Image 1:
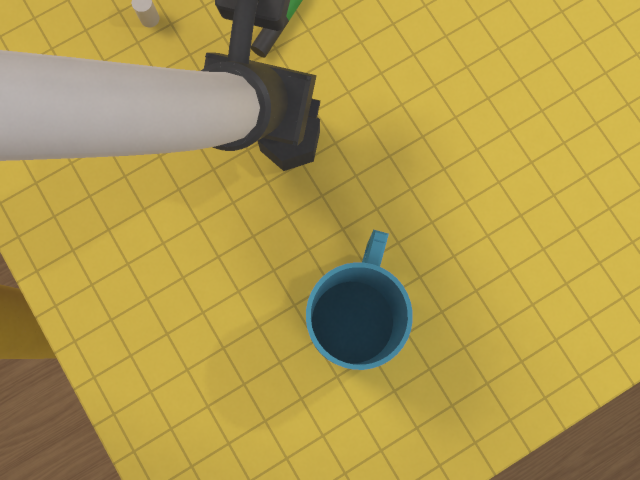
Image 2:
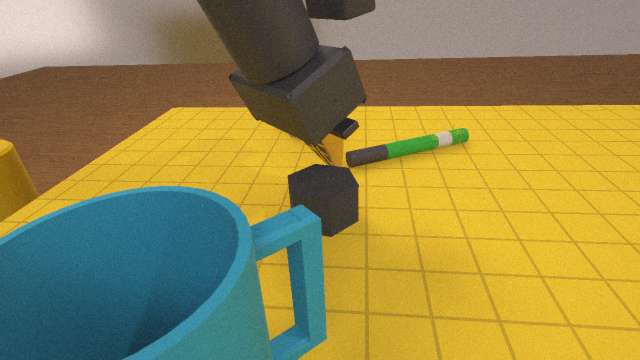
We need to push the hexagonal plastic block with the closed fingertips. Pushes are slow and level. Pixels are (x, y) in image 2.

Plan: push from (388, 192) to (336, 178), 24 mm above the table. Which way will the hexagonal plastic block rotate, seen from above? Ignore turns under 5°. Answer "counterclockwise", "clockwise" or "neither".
counterclockwise
